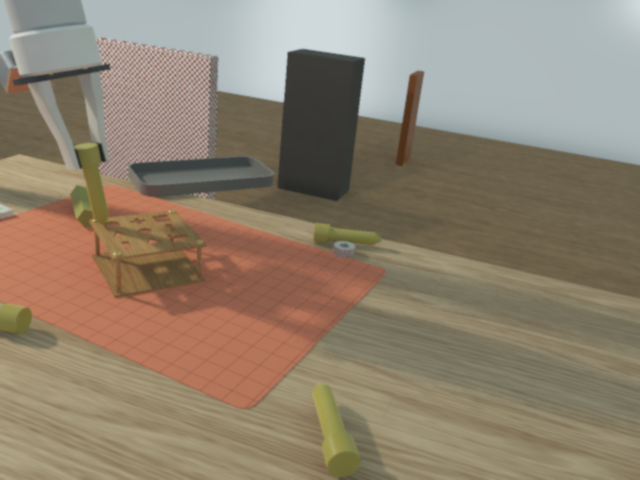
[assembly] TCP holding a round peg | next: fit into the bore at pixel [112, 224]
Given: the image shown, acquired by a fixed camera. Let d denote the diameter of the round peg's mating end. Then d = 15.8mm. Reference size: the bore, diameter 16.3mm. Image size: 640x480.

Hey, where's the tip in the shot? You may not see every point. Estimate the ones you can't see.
[103, 224]
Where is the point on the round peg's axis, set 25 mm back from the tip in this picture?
[98, 202]
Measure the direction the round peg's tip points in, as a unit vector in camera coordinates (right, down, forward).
[0.06, 0.91, 0.41]
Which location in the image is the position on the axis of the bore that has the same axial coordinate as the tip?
[112, 222]
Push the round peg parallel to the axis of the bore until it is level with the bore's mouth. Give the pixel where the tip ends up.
[103, 225]
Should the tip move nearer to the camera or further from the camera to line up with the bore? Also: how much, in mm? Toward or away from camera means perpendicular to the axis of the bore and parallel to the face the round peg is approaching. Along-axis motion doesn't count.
Can't tell exactly from this view: somewhere between 4.0 mm nearer and 7.0 mm further. A closer look or another angle would help.
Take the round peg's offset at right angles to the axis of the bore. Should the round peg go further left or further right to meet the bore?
right
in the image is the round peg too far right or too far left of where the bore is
too far left
